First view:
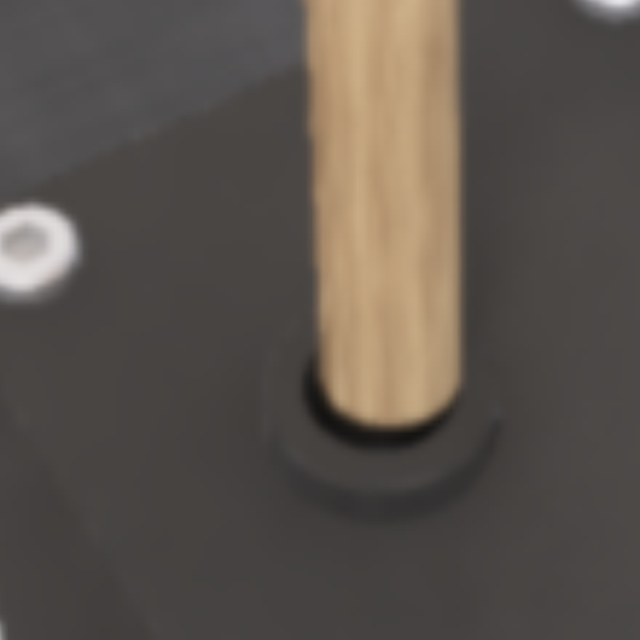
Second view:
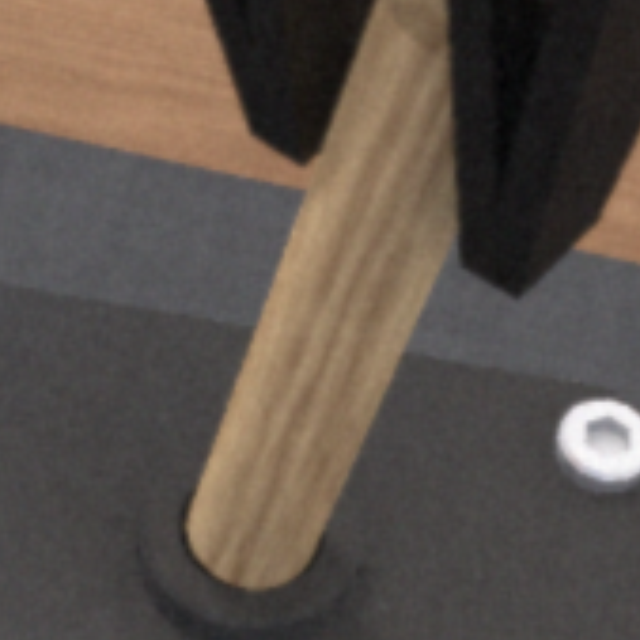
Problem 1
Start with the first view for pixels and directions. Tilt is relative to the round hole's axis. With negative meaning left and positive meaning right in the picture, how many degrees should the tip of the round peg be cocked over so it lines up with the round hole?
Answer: -2°
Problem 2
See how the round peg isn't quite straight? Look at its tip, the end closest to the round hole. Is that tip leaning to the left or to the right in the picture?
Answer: Right
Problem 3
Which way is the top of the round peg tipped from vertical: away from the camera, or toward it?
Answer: away
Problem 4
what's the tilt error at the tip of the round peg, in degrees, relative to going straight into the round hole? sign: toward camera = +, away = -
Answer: +8°
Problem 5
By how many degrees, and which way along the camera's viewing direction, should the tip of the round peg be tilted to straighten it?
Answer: 8° away from the camera
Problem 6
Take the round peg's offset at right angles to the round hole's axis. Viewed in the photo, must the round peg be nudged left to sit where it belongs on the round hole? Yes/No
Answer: Yes
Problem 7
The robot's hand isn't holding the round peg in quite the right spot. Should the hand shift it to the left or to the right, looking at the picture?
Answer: It should shift it to the left.
